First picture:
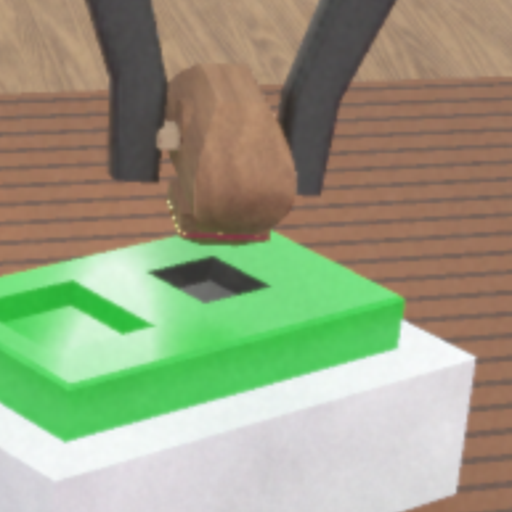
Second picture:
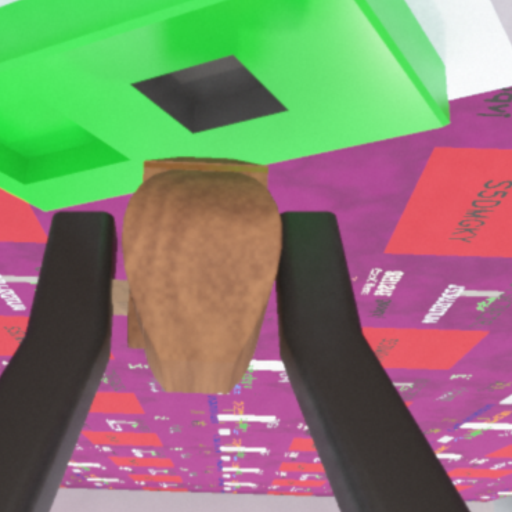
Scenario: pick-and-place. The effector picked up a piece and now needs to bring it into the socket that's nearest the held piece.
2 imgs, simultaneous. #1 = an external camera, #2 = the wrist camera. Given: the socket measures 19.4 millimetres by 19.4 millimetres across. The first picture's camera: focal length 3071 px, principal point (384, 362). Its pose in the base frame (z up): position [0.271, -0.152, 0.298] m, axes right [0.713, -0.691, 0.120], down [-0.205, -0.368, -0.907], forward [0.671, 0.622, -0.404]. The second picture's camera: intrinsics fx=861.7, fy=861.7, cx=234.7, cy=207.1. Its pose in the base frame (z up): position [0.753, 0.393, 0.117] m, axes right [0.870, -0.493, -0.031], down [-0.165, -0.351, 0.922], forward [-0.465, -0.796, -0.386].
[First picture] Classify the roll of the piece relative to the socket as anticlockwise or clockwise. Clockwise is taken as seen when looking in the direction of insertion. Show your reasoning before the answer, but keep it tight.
Across its tip, its midline runs from (196, 237) to (234, 238)
Matched to the socket, that would run from (201, 241) to (230, 234)
So it's rolled about 32° clockwise
=> clockwise
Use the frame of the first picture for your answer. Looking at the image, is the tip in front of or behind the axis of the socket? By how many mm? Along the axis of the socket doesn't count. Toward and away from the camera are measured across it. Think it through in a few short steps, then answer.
The first picture: tip at (215, 238), socket at (209, 279)
The second picture: tip at (206, 167), socket at (211, 97)
Let g be the gap along the axis, d the offset away from the first picture's camera, and s the offset to the right in the first picture
s ≈ 0.5 mm
In the first picture it looks 8.8 mm out along the axis: 0.92 g + 0.39 d = 8.8
In the second picture it looks 11.5 mm out along the axis: 0.87 g - 0.49 d + 0.1 s = 11.5
Solving: g = 11.1 mm, d = -3.6 mm
=> in front, 3.6 mm
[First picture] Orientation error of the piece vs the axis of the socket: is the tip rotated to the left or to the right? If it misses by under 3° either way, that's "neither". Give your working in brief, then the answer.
Tip at (215, 238)
30 mm back along its center line: (230, 104)
If it were straight, that would be at (230, 104)
The difference has a component of 0.7 px to the right
At about 4.85 px/mm, that's 0.7 / 4.85 = 0.1 mm
Its back end leans asin(0.1 / 30) = 0° that way
=> neither
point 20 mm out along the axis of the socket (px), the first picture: (218, 192)
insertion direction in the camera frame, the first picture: [-0.12, 0.91, 0.40]
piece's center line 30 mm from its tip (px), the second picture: (198, 346)
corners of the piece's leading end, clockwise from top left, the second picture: (181, 156), (231, 158), (230, 179), (182, 177)
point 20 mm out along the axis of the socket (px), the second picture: (205, 208)
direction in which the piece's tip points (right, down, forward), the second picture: [0.03, -0.92, 0.38]
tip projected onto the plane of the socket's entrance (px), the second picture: (209, 108)
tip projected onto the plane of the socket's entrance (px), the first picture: (210, 286)
